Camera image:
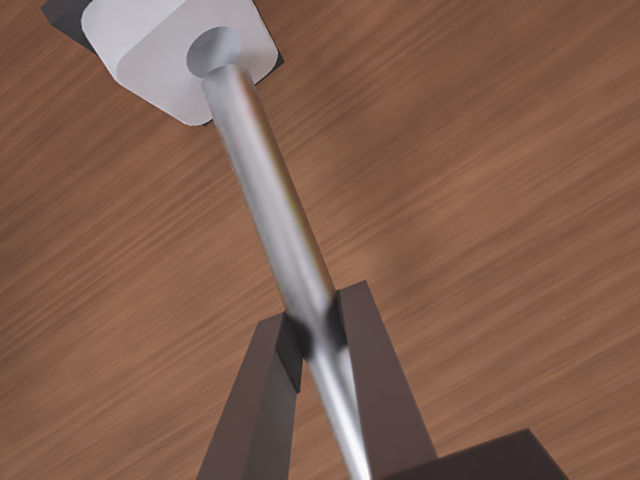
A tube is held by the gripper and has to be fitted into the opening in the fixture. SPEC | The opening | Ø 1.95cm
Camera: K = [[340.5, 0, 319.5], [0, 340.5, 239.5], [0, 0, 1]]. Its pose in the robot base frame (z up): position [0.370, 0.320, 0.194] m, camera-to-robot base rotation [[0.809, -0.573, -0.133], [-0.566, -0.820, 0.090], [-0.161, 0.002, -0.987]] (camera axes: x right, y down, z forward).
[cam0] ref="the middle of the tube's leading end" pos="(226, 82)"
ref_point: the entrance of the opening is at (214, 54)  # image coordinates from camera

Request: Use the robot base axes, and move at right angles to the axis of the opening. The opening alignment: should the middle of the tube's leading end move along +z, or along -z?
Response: +z
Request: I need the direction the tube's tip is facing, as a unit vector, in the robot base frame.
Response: [0.22, 0.97, -0.04]
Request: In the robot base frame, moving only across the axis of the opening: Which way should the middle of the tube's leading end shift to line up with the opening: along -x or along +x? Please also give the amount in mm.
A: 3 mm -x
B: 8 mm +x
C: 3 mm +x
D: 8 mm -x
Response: C
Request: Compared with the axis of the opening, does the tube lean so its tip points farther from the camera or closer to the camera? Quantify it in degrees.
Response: Farther, 1°
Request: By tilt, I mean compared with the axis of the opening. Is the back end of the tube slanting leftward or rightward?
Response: It slants leftward.
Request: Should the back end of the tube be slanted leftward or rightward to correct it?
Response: It should be slanted rightward.
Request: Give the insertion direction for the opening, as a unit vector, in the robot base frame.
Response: [0.00, 1.00, 0.00]
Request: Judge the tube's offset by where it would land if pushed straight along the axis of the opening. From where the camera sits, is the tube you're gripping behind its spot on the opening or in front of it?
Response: Behind
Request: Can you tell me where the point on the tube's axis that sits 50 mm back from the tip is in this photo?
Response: (278, 216)
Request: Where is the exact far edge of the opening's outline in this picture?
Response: (226, 70)
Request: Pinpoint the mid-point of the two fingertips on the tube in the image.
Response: (320, 318)
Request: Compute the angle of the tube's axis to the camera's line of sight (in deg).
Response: 56°
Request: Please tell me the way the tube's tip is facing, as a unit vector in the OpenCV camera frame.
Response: [-0.37, -0.92, 0.10]
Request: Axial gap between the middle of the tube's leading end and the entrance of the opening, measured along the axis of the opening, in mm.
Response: 4 mm
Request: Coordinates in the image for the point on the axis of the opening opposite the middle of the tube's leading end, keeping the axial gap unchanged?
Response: (222, 64)
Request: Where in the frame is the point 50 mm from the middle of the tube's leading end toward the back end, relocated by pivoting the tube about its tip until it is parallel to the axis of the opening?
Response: (308, 200)
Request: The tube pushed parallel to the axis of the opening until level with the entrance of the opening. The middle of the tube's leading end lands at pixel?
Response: (219, 72)
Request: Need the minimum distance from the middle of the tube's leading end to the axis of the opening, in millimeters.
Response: 9 mm
